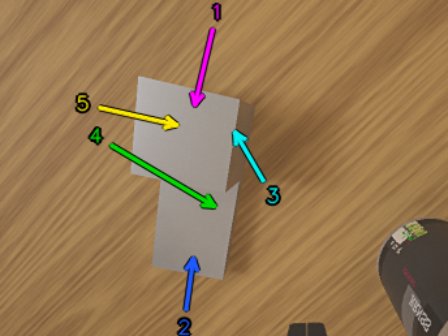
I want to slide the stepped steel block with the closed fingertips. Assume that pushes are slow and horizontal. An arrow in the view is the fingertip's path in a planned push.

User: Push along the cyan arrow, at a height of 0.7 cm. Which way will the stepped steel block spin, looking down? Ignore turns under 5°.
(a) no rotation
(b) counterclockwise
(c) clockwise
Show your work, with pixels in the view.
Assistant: The push goes from (263, 180) to (235, 132).
In the view, it goes mostly up.
The center of mass is at (199, 163). Projected to the push's height, it's at (206, 161).
The push's line passes right of the center of mass.
Pushing up, right of the center of mass, turns it counterclockwise.
Answer: b
